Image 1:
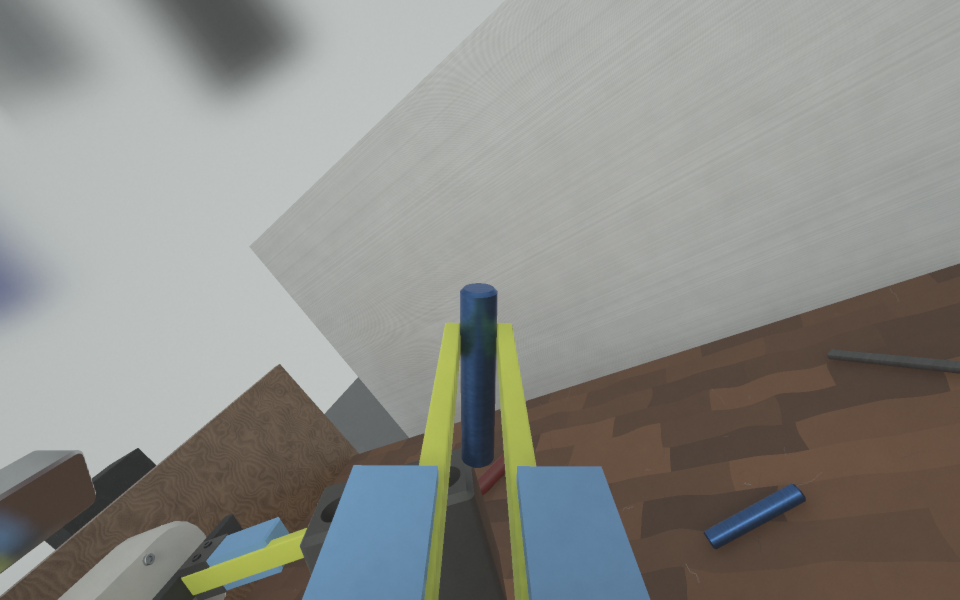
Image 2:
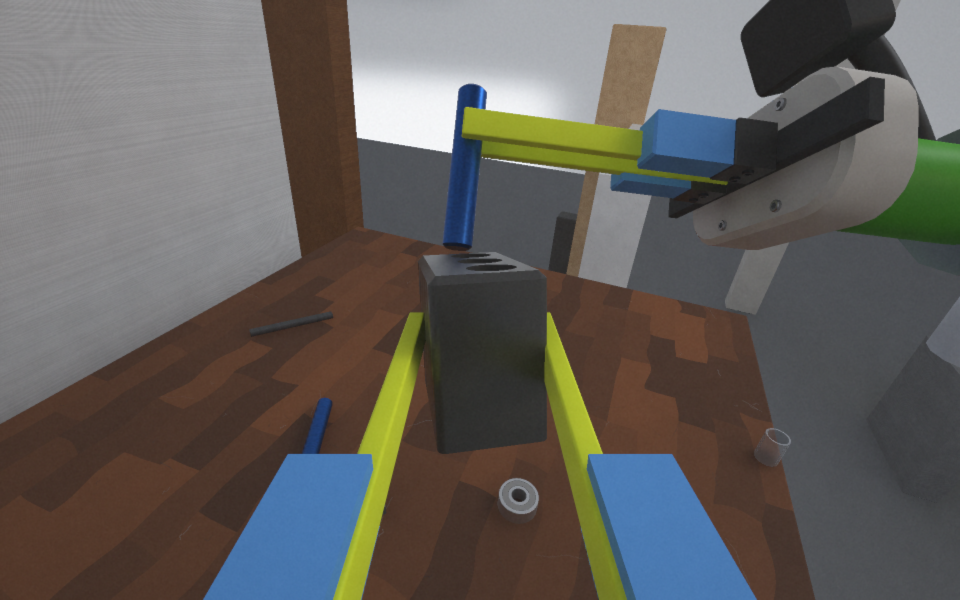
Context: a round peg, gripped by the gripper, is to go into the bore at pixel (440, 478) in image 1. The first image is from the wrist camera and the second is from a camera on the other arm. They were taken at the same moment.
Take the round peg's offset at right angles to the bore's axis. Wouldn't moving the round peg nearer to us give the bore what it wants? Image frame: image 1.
Yes
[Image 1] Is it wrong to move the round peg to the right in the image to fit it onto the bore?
Yes
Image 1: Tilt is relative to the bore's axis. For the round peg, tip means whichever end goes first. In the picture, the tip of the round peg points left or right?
left
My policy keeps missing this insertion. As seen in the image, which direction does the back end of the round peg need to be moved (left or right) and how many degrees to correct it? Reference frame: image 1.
Left, 13 degrees
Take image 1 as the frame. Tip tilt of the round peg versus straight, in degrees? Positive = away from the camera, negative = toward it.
+12°
